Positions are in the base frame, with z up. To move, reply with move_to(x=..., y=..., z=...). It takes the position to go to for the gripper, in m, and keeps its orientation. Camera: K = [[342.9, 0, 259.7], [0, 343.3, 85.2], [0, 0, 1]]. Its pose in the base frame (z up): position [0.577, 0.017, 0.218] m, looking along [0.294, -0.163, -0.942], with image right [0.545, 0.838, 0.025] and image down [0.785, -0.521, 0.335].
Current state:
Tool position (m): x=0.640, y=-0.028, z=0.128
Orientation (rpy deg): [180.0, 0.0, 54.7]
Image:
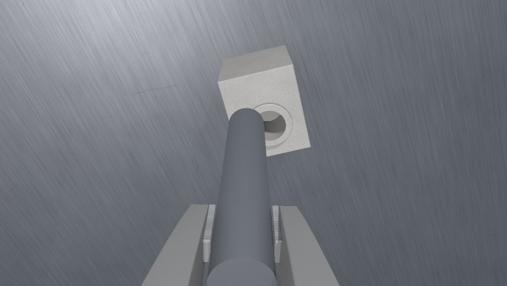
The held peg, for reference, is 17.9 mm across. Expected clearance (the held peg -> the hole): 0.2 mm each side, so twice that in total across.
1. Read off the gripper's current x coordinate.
0.640 m
